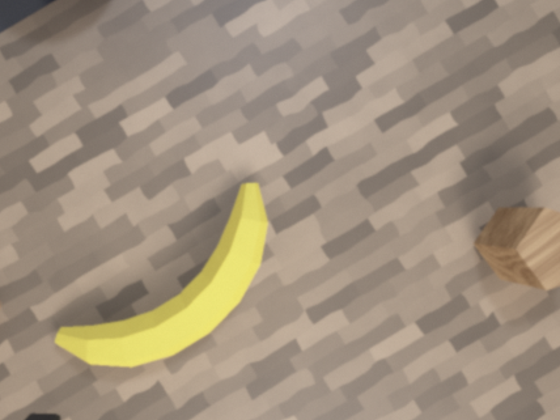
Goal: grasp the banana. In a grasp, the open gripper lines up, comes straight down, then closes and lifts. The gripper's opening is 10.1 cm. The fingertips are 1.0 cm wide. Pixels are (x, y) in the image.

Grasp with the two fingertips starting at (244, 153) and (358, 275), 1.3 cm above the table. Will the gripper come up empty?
Yes
